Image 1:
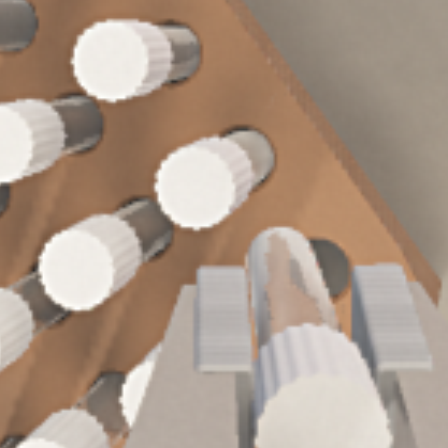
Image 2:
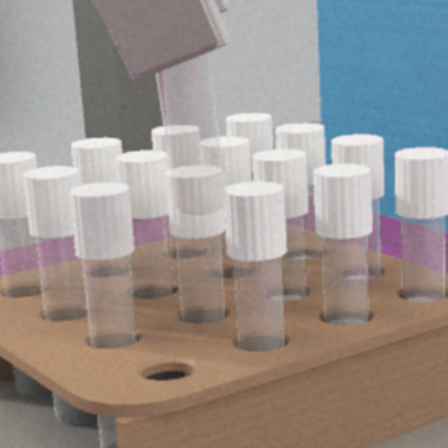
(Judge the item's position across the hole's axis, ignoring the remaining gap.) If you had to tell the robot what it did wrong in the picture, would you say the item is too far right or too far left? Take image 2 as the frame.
I'd say it's too far right.

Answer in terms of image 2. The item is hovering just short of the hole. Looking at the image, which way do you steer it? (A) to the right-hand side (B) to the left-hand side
B

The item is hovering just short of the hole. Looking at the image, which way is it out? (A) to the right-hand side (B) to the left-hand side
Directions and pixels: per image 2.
A

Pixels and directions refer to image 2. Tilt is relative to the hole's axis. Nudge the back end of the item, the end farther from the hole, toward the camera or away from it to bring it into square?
Away from it

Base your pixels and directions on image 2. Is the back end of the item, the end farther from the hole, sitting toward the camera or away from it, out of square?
Toward the camera

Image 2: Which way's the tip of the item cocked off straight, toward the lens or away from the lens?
Away

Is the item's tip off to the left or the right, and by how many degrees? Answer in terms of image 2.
The right, 4°
